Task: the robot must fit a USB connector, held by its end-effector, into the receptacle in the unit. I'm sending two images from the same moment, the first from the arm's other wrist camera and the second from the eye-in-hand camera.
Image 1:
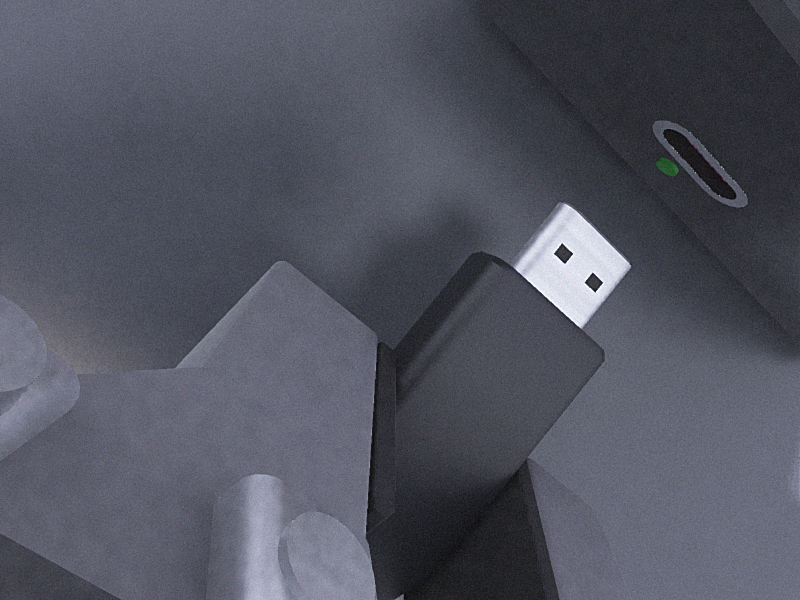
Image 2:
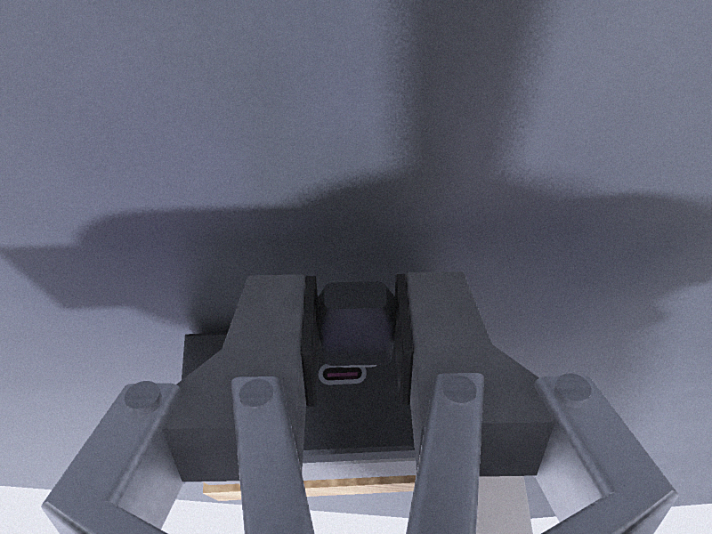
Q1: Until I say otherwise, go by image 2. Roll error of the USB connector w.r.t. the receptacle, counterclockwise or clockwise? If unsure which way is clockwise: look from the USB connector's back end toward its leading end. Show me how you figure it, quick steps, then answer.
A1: Across its leading end, its midline runs from (338, 362) to (378, 361)
Matched to the receptacle, that would run from (338, 362) to (378, 360)
So it's rolled about 2° clockwise
Final answer: Clockwise
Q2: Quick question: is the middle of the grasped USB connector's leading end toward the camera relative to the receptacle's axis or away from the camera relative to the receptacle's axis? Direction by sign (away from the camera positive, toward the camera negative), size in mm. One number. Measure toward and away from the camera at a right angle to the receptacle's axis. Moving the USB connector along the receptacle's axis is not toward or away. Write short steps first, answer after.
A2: Image 2: leading end at (358, 361), receptacle at (342, 373)
Image 1: leading end at (596, 233), receptacle at (700, 164)
Let g be the gap along the axis, d the offset away from image 2's camera, and s the offset to the right in image 2
s ≈ 3.6 mm
In image 2 it looks 2.1 mm out along the axis: 0.28 g + 0.96 d - 0.04 s = 2.1
In image 1 it looks 8.5 mm out along the axis: 0.92 g + 0.35 d - 0.19 s = 8.5
Solving: g = 10.2 mm, d = -0.6 mm
Final answer: -0.6
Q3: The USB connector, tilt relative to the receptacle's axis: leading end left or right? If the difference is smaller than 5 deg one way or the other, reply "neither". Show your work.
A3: Leading end at (358, 361)
30 mm back along its center line: (355, 306)
If it were straight, that would be at (357, 305)
The difference has a component of 2.1 px left
At about 6.15 px/mm, that's 2.1 / 6.15 = 0.3 mm
Its back end leans asin(0.3 / 30) = 1° that way, so its leading end points right
Final answer: neither
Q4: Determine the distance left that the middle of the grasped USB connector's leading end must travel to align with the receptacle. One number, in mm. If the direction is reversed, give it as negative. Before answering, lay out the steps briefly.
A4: Leading end at (358, 361), receptacle at (342, 373)
Gap along the axis ≈ 10.3 mm
Pushed straight in, it lands at (358, 375)
Its miss has a component of 16.2 px right
Scale that way ≈ 4.52 px/mm
Offset = 16.2 / 4.52 = 3.6 mm
Final answer: 3.6
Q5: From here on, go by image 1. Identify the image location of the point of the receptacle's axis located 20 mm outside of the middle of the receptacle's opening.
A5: (546, 351)
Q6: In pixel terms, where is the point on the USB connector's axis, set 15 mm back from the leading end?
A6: (479, 380)
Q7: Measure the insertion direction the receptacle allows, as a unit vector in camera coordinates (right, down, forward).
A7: [0.64, -0.77, 0.02]
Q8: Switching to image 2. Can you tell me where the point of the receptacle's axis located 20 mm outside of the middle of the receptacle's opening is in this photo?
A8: (339, 343)
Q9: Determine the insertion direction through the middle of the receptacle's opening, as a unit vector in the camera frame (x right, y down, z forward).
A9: [0.01, 0.44, 0.90]
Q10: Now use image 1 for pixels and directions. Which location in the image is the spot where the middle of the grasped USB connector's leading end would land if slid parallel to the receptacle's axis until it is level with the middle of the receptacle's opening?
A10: (678, 134)
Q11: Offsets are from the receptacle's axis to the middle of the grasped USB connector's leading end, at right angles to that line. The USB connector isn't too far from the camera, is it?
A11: No, it isn't.
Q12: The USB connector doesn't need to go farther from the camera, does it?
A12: Yes, it does.
